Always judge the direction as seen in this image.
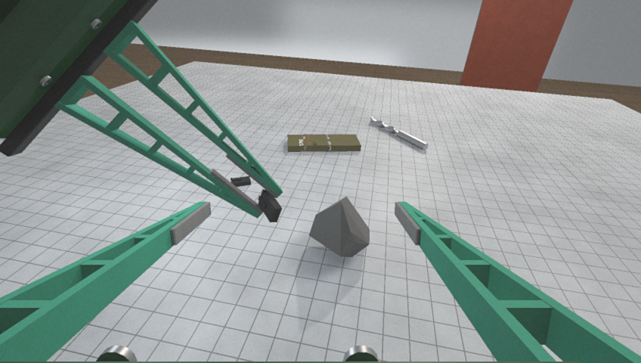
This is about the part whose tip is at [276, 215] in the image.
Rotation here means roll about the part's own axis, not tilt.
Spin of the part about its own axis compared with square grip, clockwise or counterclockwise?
counterclockwise
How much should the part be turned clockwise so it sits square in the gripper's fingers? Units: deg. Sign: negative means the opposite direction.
29.5
